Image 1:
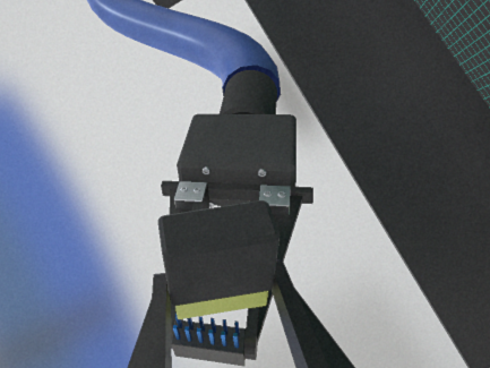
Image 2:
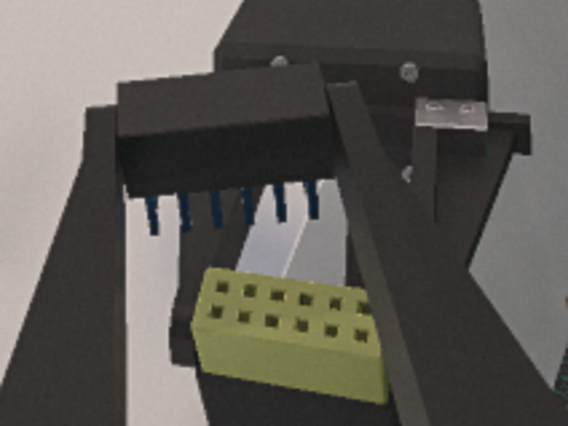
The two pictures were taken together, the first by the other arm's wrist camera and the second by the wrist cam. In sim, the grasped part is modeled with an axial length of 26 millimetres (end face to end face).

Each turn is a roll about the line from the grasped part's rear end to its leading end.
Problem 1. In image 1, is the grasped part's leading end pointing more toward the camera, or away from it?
Toward
